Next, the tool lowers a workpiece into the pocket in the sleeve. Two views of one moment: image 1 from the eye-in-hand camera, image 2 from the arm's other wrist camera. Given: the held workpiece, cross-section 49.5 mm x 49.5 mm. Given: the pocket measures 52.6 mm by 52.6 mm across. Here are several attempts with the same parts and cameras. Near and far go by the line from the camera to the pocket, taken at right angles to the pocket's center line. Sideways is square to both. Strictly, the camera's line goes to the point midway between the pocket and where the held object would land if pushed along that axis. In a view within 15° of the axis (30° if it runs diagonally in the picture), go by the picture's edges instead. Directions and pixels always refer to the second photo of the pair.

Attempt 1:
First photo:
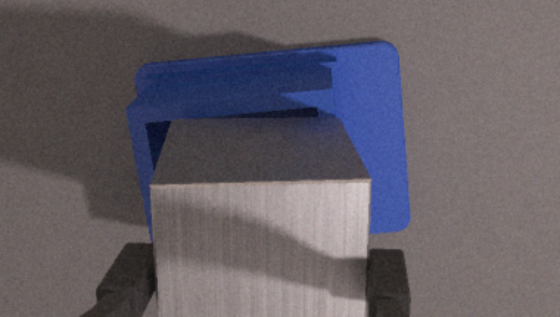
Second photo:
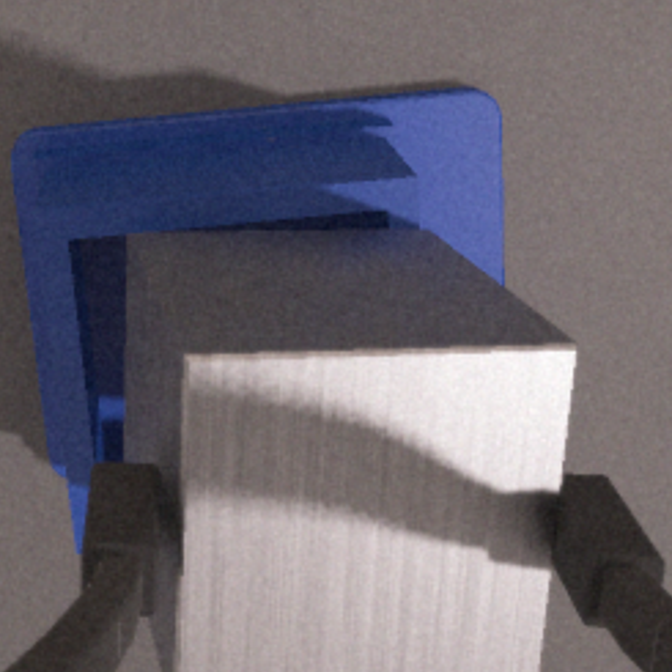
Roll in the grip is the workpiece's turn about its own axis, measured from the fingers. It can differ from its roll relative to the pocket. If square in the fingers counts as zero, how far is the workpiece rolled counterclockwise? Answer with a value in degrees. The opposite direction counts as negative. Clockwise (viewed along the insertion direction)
0
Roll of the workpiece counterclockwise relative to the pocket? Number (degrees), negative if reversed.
-7
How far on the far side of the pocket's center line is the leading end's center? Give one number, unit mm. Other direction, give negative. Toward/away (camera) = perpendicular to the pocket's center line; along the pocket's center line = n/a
-0.2
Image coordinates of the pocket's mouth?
[240, 373]

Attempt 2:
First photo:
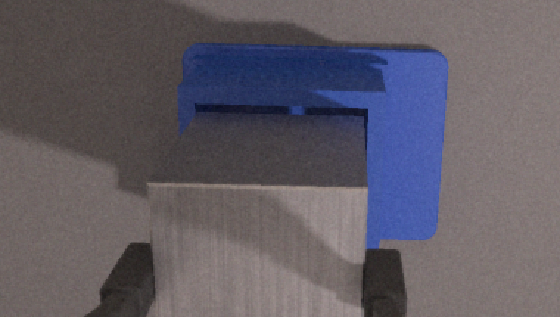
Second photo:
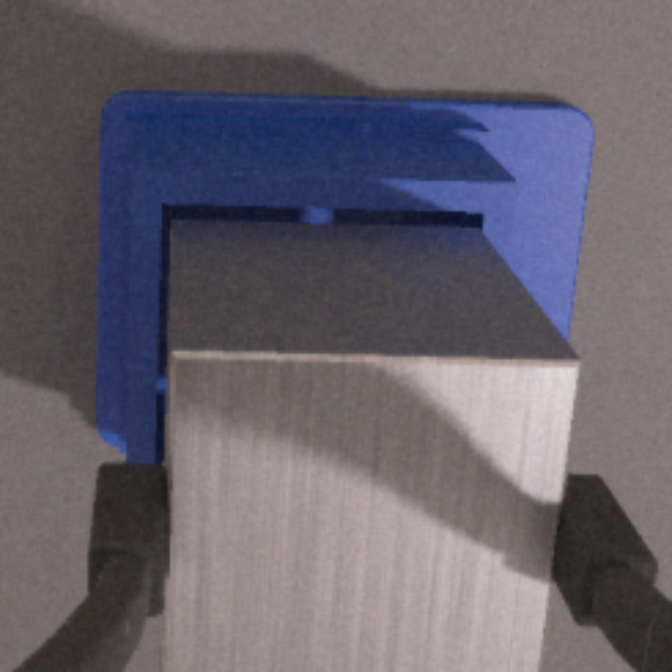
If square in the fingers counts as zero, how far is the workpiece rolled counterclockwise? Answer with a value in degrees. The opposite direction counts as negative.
0
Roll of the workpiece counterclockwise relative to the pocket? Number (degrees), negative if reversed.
0
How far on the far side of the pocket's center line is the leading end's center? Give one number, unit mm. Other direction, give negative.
0.0
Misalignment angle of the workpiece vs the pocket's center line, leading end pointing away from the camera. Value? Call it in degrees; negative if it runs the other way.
0
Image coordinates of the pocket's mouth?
[313, 357]

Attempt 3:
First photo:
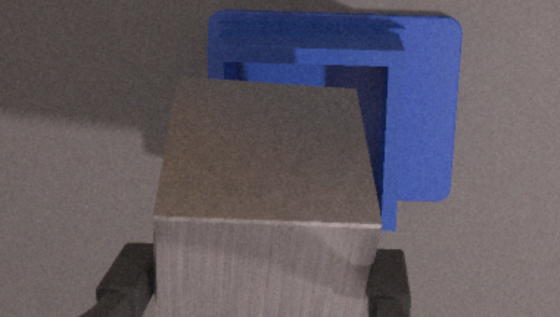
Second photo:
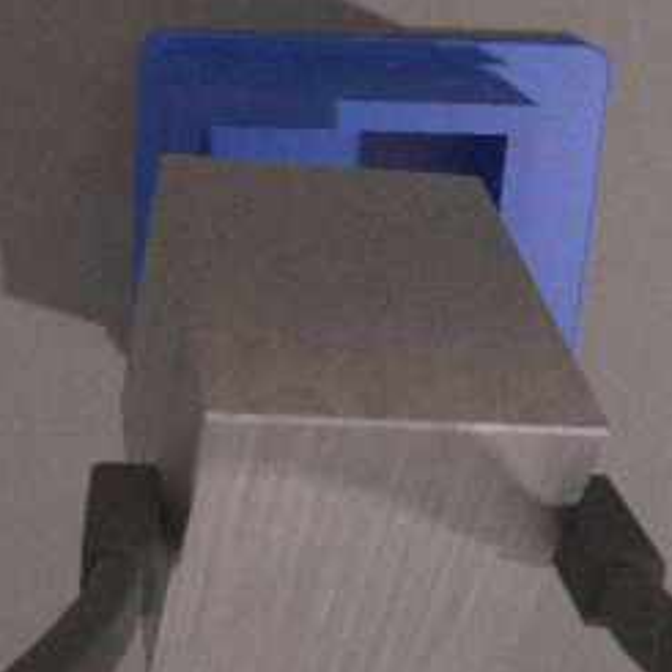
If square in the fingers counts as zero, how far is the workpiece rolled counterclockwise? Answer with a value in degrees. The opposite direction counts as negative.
-7
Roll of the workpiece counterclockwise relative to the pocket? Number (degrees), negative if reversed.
-6
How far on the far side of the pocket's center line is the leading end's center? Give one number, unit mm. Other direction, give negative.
-7.6
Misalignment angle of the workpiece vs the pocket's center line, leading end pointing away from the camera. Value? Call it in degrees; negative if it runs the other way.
-19
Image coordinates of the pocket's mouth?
[344, 275]

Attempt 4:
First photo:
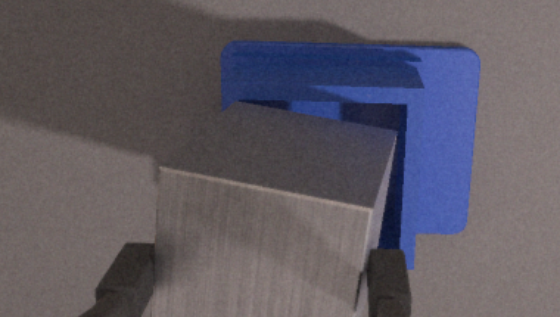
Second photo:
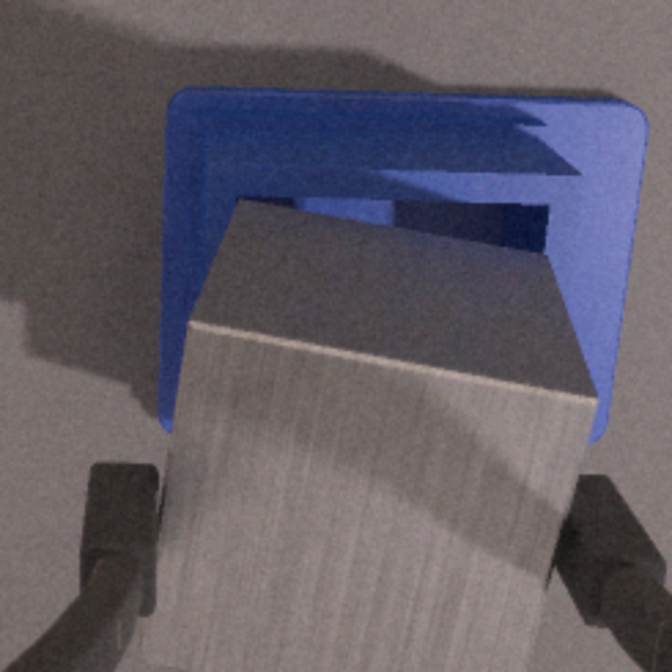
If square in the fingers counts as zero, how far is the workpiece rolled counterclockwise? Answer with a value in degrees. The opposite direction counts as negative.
-7
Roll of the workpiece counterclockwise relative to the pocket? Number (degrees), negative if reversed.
-7
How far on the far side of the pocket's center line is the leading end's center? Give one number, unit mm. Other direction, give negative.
-2.1
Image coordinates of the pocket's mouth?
[381, 346]

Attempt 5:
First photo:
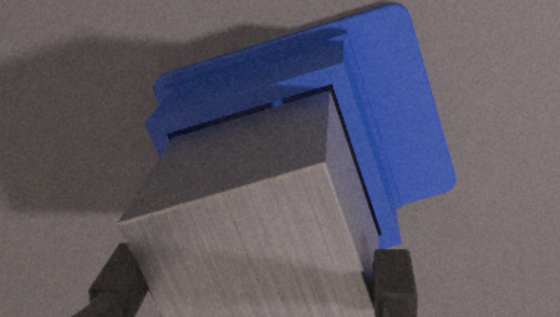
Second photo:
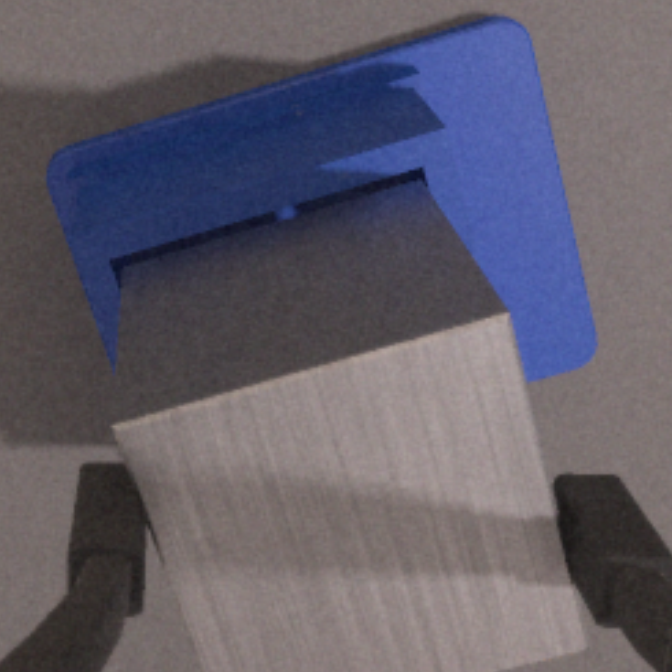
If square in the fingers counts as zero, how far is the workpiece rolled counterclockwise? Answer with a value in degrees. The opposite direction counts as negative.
19
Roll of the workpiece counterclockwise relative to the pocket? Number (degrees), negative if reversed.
0
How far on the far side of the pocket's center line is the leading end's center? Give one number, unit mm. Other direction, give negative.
-0.3
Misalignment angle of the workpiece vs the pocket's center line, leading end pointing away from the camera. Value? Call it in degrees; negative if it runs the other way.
0
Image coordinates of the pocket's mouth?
[307, 356]
